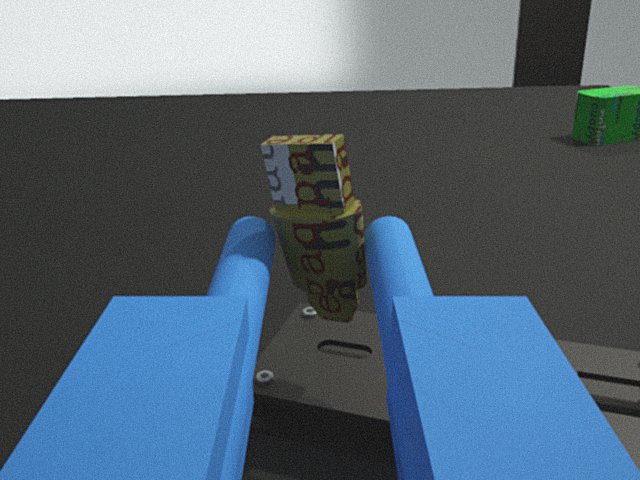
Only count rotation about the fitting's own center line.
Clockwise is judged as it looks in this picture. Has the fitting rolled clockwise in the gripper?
yes
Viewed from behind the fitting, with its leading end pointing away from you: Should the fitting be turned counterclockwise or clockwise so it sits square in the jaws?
counterclockwise
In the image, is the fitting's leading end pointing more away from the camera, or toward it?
away
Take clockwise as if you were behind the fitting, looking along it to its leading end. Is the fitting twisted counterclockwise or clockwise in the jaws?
clockwise
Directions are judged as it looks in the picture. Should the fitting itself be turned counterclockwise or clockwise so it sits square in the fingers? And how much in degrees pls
counterclockwise, 26.4°
